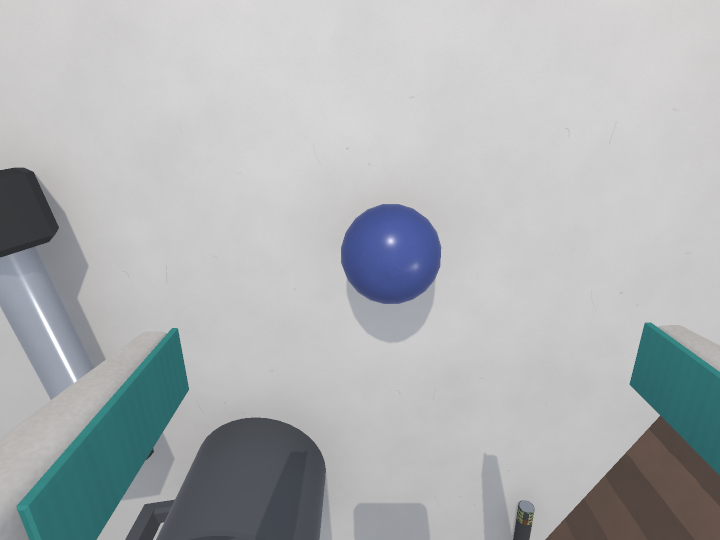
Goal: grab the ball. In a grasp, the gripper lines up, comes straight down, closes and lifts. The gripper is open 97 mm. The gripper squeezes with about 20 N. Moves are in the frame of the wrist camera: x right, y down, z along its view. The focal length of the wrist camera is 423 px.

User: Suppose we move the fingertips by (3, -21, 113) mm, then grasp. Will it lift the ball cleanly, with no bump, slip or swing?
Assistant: Yes.

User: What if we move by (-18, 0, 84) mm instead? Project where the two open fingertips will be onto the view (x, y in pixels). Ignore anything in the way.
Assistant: (225, 316) and (459, 313)

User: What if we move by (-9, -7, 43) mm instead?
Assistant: (211, 310) and (518, 306)

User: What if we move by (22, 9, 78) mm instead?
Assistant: (320, 341) and (564, 338)

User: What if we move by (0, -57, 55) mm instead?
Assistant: (250, 161) and (531, 157)

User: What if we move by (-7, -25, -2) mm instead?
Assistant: (146, 242) and (610, 236)
